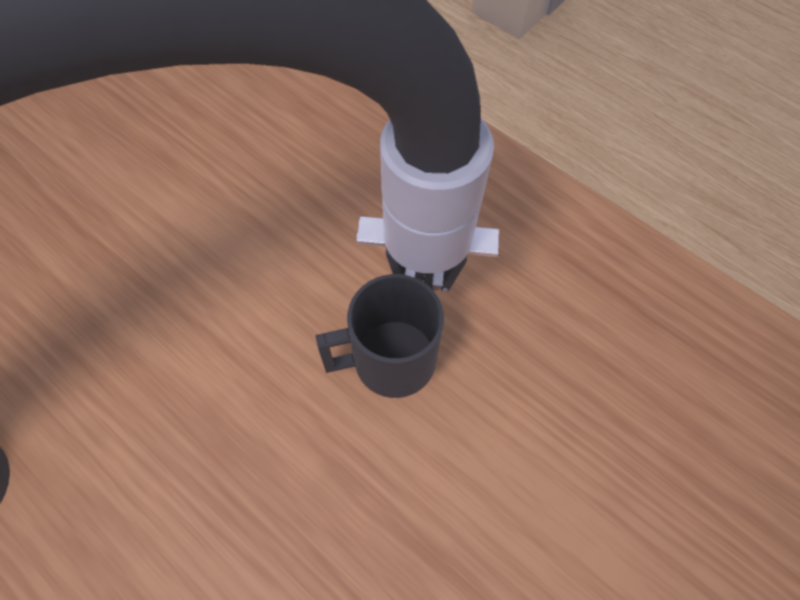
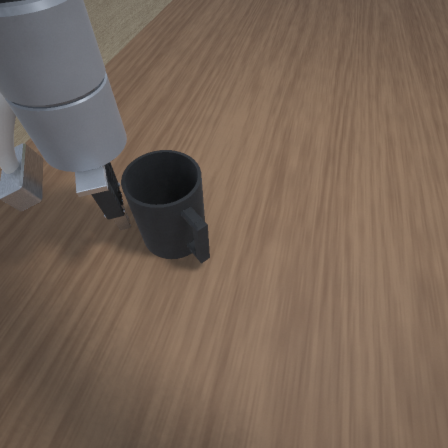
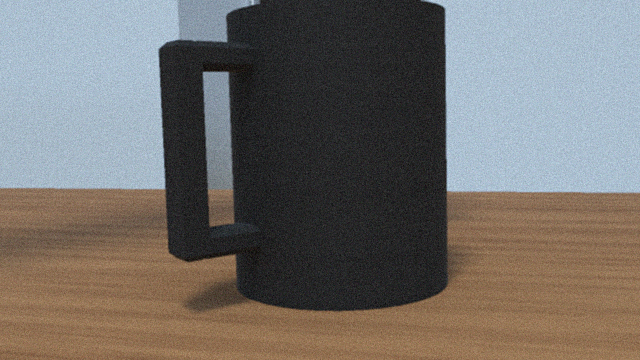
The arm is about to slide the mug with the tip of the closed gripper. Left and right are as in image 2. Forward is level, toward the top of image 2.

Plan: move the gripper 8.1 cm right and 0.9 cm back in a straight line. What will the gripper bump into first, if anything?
The mug
